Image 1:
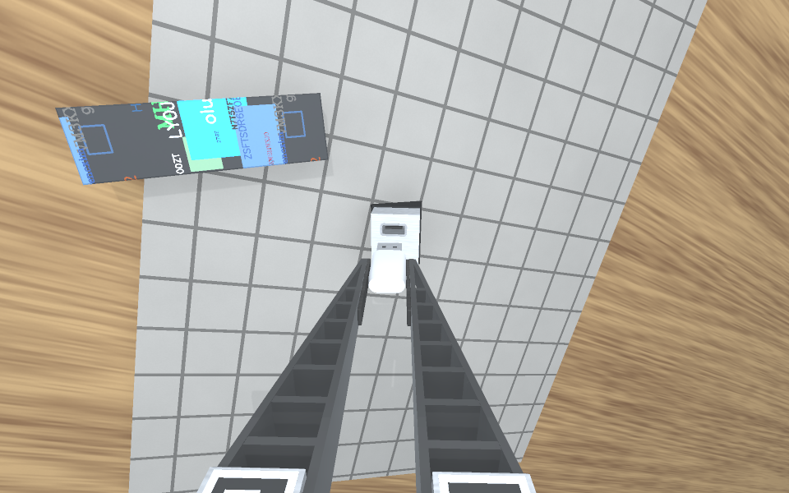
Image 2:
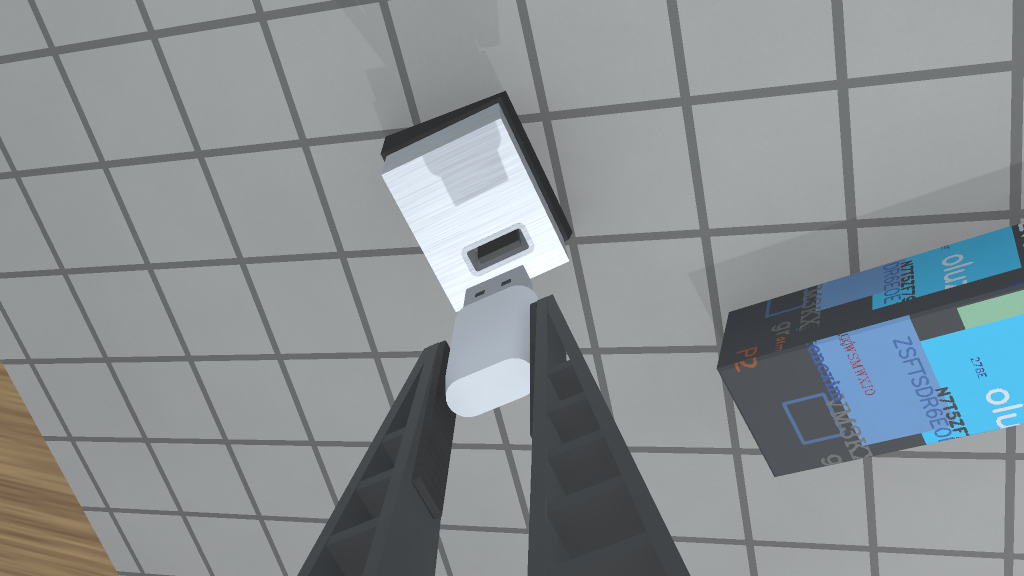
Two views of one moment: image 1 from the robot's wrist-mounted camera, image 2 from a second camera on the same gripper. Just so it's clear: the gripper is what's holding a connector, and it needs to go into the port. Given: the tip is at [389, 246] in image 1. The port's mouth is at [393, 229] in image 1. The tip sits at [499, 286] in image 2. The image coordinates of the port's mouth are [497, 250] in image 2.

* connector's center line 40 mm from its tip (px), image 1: [386, 284]
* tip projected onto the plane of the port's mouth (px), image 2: [495, 243]
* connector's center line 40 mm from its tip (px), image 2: [491, 386]
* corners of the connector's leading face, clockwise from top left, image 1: [377, 242], [402, 242], [401, 251], [377, 250]
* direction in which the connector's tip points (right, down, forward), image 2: [0.02, -0.38, 0.93]
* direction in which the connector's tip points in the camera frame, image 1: [0.02, -0.38, 0.93]
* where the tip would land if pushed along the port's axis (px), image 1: [393, 232]
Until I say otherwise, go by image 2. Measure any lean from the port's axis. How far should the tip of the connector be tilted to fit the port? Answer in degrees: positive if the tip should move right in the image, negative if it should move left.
-3.6°
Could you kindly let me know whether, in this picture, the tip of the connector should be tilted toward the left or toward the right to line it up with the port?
The tip should be tilted toward the left.
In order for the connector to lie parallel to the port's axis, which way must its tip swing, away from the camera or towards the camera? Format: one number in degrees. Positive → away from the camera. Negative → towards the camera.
-0.9
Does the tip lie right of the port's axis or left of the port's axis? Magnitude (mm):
0 mm
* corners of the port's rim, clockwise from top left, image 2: [465, 252], [519, 227], [529, 247], [476, 272]
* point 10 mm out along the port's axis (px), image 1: [392, 235]
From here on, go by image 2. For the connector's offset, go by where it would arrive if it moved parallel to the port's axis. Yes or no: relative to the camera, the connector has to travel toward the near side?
No
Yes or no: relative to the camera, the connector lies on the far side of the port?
No
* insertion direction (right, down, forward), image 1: [0.07, -0.34, 0.94]
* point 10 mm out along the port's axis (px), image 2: [499, 267]
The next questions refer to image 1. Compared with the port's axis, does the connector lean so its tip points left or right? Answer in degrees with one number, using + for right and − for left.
-3.4
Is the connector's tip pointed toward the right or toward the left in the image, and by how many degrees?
Toward the left, 3.4°
